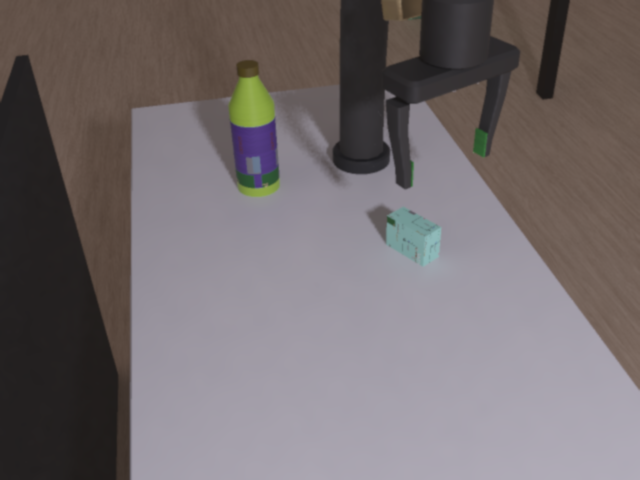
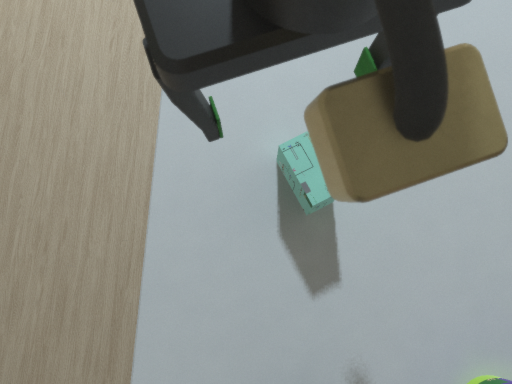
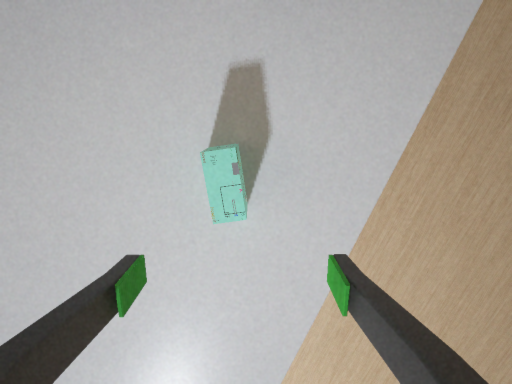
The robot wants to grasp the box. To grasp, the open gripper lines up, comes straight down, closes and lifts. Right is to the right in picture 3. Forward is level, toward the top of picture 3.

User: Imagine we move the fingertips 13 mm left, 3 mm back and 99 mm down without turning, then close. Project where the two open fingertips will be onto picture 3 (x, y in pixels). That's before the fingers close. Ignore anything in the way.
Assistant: [171, 217] and [286, 217]

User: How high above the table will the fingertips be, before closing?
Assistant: 33 mm

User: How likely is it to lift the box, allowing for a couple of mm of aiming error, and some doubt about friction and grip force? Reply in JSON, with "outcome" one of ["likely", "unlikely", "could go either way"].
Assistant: {"outcome": "likely"}

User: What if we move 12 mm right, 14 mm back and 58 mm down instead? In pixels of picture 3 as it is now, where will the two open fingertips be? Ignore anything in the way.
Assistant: [189, 247] and [323, 247]

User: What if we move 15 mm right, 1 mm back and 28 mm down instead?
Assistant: [182, 249] and [338, 249]

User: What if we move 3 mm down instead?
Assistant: [148, 265] and [326, 265]

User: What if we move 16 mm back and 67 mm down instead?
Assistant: [177, 245] and [305, 245]

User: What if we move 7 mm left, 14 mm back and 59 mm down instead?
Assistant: [166, 247] and [299, 247]

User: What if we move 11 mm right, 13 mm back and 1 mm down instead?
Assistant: [166, 285] and [342, 285]

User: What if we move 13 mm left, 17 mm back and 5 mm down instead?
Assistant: [130, 289] and [302, 288]

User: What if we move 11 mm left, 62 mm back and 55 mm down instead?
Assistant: [164, 302] and [293, 301]
